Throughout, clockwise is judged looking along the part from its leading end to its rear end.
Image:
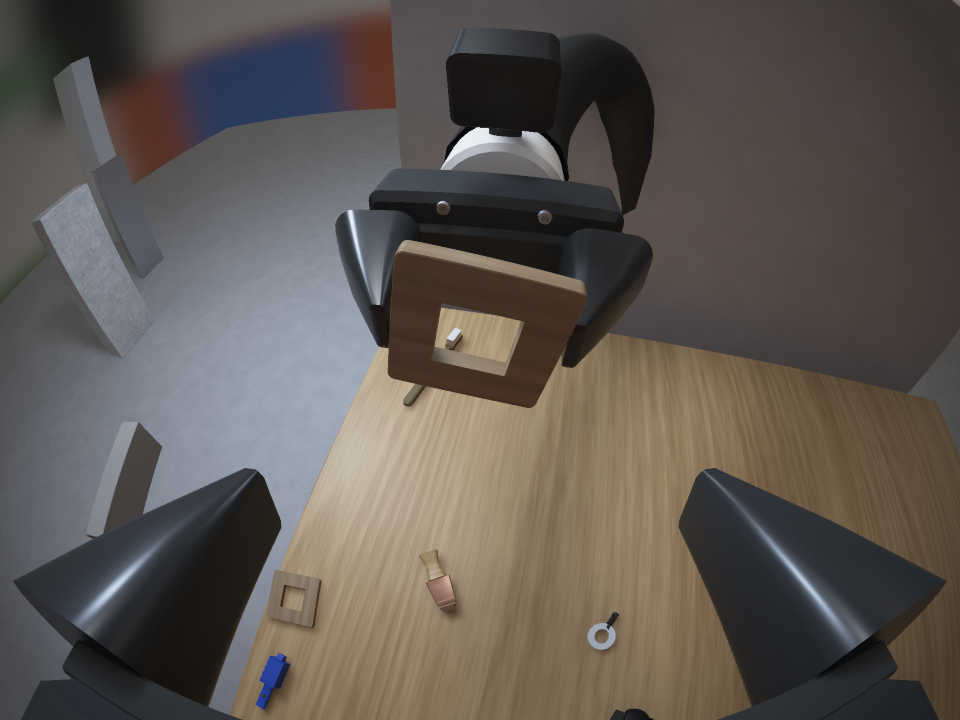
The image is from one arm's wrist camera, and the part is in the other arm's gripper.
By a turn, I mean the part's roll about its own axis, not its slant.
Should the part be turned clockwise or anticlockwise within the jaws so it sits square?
Anticlockwise
